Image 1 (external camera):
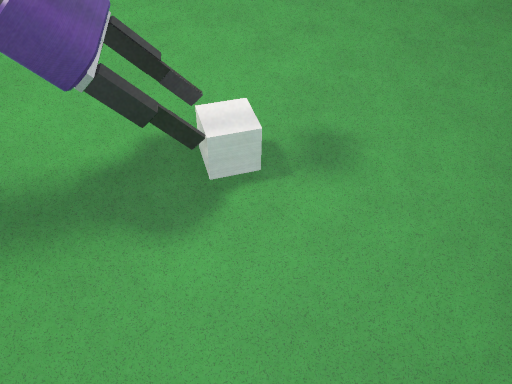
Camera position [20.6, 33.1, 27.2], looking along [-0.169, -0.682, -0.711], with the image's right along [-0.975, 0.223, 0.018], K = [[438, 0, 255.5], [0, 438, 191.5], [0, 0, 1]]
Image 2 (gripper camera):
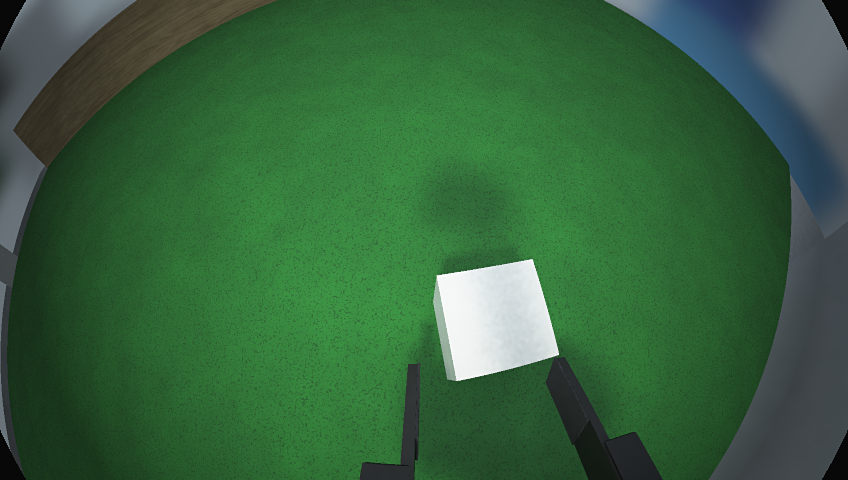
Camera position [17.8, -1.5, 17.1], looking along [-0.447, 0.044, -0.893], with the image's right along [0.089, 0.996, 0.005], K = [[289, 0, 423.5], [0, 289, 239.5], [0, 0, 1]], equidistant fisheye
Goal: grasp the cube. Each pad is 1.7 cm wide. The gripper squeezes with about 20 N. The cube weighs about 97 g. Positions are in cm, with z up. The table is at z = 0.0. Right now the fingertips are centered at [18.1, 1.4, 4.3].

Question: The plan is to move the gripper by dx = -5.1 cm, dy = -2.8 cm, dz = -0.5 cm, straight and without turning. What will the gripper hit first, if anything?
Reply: The cube

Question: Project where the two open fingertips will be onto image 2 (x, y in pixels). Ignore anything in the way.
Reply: [354, 275] and [473, 278]
